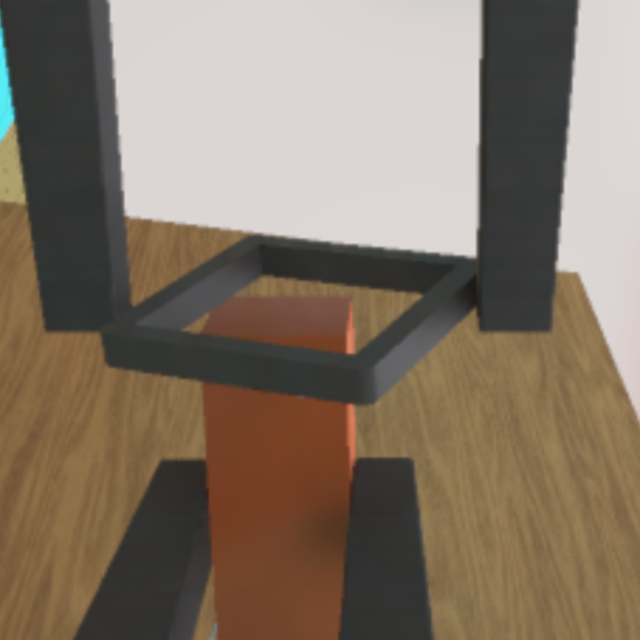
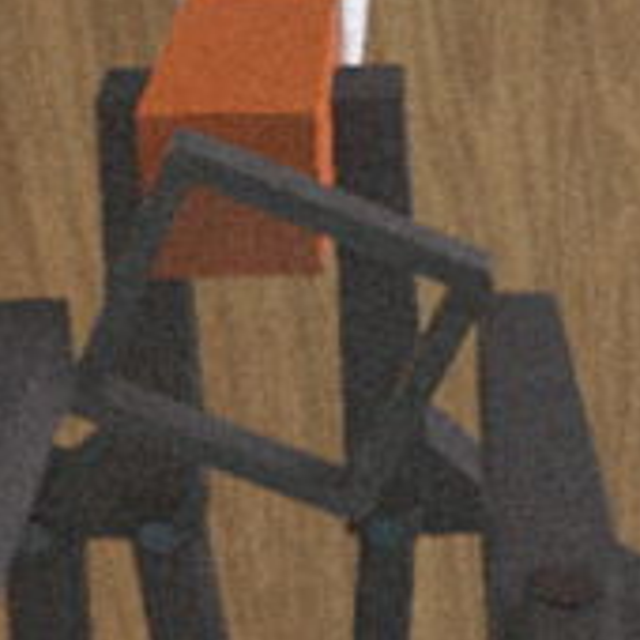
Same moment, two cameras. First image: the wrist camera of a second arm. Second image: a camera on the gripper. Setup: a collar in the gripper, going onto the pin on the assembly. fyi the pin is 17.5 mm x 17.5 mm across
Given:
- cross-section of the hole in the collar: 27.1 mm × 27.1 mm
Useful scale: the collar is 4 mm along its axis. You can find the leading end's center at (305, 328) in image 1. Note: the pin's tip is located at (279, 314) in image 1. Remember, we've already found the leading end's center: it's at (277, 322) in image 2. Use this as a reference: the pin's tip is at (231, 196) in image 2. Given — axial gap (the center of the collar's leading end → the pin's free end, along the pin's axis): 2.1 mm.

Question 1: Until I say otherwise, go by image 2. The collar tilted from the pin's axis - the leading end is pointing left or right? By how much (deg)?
right, 2°
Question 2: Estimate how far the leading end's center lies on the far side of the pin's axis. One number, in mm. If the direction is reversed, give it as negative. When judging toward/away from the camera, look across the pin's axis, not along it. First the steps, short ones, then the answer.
Image 2: leading end at (277, 322), pin at (231, 196)
Image 1: leading end at (305, 328), pin at (279, 314)
Let g be the gap along the axis, d the offset away from image 2's camera, and s the offset to the right in image 2
s ≈ 7.0 mm
In image 2 it looks 11.0 mm out along the axis: 0.4 g + 0.92 d - 0.04 s = 11.0
In image 1 it looks -1.7 mm out along the axis: 0.96 g - 0.27 d - 0.09 s = -1.7
Solving: g = 2.1 mm, d = 11.4 mm
Answer: 11.4
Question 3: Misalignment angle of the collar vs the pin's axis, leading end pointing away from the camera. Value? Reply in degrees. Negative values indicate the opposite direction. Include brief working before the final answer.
If it were straight, the collar would be seen about 27° from end-on
It's seen about 33° from end-on
Its tail end leans 33 - 27 = 6° farther from the camera, so its leading end points closer to the camera
Answer: -6
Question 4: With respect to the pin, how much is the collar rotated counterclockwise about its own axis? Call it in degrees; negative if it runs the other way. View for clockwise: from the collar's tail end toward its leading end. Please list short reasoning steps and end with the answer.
Across its leading end, its midline runs from (120, 259) to (430, 382)
Matched to the pin, that would run from (112, 319) to (444, 324)
So it's rolled about 25° clockwise
Answer: -25
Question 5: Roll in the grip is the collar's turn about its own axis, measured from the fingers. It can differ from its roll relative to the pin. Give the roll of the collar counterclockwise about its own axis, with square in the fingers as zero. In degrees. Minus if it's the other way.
-25
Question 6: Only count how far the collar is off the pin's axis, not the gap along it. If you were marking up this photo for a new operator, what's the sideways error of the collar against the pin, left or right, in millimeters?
Right, 7.0 mm
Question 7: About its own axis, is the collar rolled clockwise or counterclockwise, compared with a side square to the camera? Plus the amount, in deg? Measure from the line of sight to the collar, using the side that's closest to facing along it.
clockwise, 11°
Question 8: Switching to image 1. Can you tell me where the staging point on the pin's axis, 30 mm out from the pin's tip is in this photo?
(270, 68)
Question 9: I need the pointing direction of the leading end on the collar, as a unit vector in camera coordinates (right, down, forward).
[0.05, 0.90, 0.44]
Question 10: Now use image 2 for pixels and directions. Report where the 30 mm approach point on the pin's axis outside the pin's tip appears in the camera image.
(196, 335)
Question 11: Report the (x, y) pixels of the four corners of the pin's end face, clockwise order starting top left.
(135, 114), (316, 112), (323, 276), (148, 278)
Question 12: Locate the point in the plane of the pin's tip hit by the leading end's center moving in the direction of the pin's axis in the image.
(279, 312)
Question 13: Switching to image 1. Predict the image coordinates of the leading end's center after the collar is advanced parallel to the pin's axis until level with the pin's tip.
(305, 345)
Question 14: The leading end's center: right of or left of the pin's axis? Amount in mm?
right, 3.0 mm
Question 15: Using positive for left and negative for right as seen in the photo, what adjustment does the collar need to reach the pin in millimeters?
+3.0 mm
